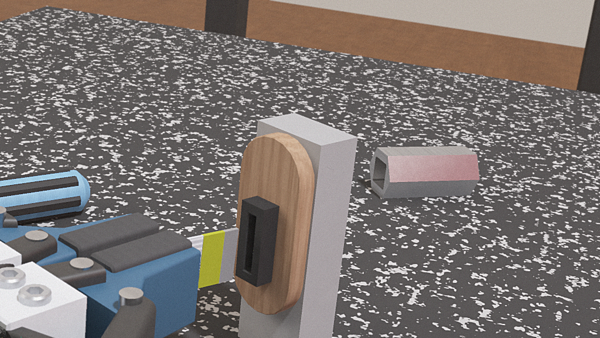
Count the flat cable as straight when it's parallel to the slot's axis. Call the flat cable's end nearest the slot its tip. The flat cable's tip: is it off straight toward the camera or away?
Toward, by 3°.

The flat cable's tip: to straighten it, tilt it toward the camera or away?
Away, by 3°.

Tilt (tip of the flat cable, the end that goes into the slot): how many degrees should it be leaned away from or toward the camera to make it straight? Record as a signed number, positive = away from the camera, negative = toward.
3°

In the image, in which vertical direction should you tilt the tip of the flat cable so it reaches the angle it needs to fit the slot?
Up

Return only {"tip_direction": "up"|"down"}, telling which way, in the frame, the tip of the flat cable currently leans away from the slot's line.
{"tip_direction": "down"}

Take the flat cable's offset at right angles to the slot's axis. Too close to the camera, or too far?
Too far.

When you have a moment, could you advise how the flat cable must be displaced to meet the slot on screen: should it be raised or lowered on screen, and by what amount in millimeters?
Raised, 1.3 mm

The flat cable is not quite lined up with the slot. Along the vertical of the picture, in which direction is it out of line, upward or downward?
Downward

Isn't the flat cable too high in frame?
No
